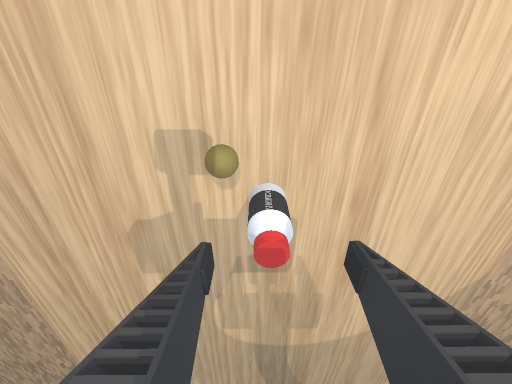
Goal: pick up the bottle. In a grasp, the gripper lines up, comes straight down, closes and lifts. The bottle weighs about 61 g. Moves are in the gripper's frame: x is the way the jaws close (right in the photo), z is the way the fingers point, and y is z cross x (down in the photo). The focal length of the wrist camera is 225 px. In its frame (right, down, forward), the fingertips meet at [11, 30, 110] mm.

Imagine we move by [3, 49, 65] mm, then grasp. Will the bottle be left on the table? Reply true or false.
false

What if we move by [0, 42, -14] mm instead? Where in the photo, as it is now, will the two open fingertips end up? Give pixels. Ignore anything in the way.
[217, 333] and [341, 332]

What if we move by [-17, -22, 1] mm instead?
[171, 217] and [316, 215]
